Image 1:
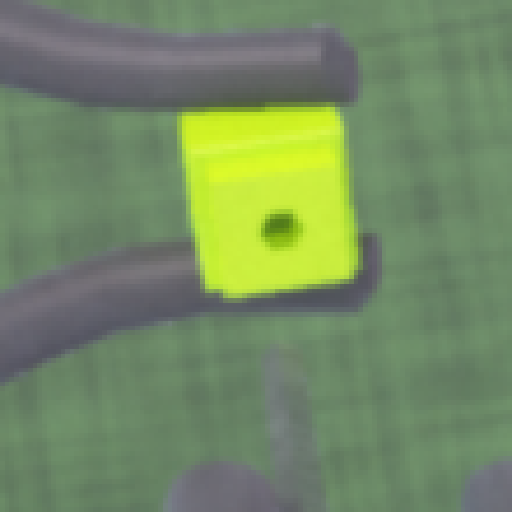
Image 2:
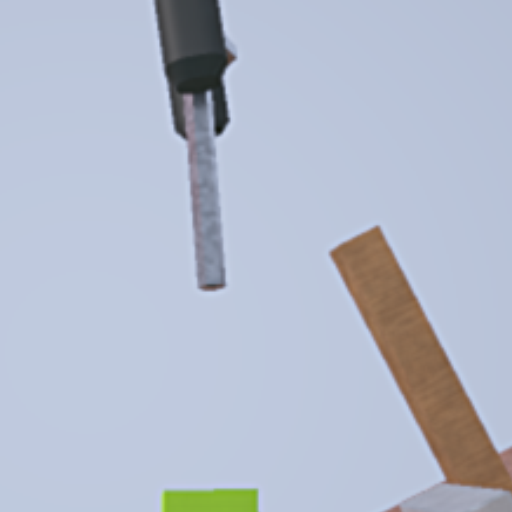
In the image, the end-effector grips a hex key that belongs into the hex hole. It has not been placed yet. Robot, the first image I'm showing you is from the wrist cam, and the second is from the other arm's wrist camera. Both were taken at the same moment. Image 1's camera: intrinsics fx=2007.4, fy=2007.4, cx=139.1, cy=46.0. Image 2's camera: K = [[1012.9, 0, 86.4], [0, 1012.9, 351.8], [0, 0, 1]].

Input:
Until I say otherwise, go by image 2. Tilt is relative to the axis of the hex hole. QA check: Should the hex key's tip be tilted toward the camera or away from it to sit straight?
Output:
The tip should be tilted 3° toward the camera.
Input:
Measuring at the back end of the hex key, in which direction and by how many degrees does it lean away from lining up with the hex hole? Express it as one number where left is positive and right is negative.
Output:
+2°
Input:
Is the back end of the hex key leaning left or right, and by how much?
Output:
Left, 2°
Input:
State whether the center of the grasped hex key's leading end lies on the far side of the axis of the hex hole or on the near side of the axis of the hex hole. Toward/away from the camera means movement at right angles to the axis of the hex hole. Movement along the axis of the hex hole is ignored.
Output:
Near side
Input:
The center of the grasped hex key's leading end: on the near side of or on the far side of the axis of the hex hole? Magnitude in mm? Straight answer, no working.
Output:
3.0 mm to the near side
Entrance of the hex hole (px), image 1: (281, 230)
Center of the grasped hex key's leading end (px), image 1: (282, 362)
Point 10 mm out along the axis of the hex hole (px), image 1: (294, 269)
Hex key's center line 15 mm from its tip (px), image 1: (292, 436)
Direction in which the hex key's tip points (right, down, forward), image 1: [0.02, -0.22, 0.98]
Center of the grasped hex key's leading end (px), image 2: (212, 288)
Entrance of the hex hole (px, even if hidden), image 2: (206, 492)
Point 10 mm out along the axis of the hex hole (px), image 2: (204, 417)
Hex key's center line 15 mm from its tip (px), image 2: (203, 180)
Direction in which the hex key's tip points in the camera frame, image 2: [0.05, 0.99, -0.16]
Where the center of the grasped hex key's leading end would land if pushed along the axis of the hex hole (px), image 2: (218, 490)
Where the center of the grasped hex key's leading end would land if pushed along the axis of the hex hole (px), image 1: (250, 247)
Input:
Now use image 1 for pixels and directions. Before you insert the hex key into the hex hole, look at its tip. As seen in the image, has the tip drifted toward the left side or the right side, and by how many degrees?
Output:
The right side, 3 degrees
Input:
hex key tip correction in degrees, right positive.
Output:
-3
